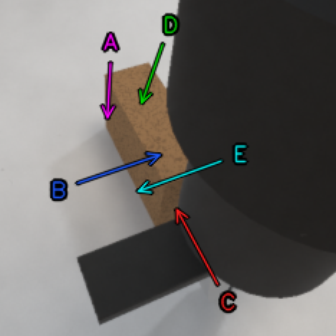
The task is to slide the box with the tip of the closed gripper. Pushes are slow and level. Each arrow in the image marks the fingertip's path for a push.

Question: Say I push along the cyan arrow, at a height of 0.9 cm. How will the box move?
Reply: It slides, and turns clockwise by about 55° (seen from above).
